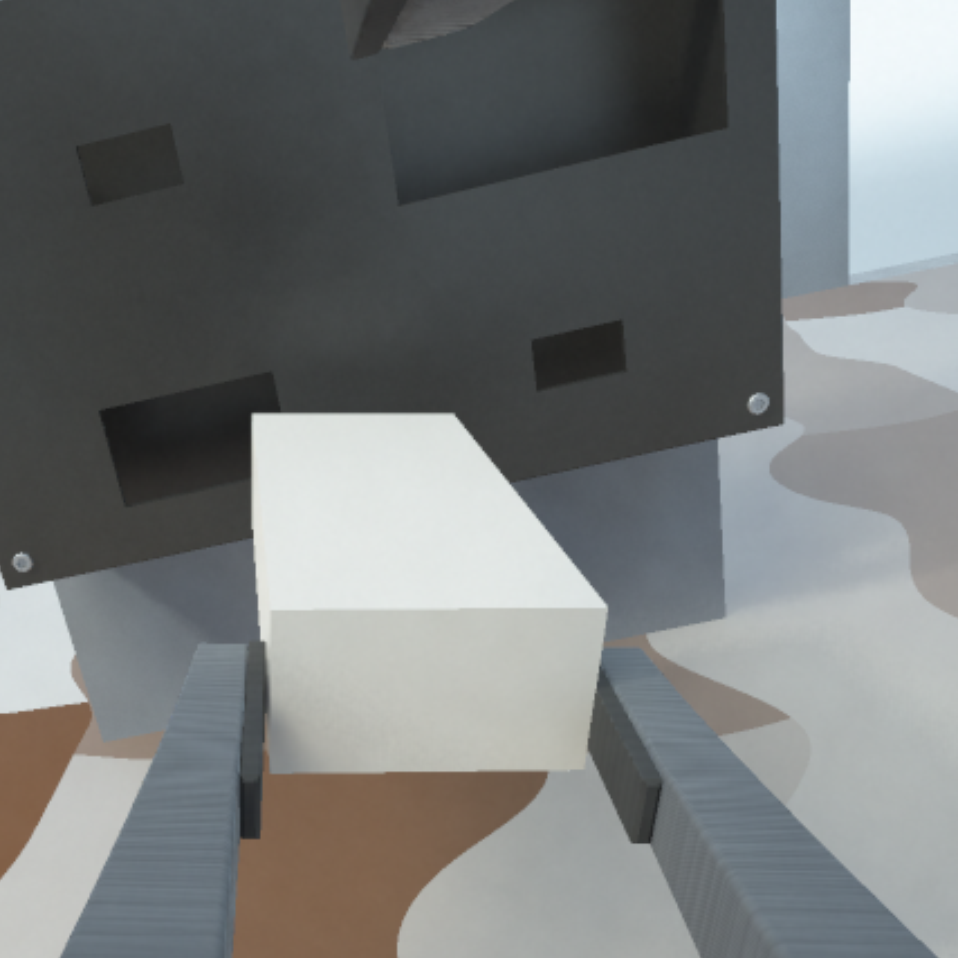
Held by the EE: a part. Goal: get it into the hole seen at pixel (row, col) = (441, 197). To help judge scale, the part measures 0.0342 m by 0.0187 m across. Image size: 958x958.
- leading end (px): (350, 468)
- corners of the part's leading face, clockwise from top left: (252, 413), (453, 413), (444, 521), (252, 522)
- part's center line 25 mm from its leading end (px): (366, 509)
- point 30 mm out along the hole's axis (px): (188, 476)
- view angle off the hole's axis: 12 degrees
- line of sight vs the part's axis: 15 degrees
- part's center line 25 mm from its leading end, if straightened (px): (361, 506)
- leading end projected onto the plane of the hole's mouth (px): (338, 426)
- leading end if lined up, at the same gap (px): (186, 485)

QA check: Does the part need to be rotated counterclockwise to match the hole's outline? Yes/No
Yes

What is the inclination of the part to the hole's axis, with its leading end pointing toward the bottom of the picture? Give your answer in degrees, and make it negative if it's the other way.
-1

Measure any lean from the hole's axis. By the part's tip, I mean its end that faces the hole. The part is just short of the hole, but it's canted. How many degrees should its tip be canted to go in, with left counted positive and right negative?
-2°

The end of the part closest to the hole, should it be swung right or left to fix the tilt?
It should be swung right.

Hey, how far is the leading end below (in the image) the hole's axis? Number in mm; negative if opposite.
-2.9

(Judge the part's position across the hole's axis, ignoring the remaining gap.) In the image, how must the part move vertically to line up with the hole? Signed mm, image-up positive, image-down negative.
-2.9 mm
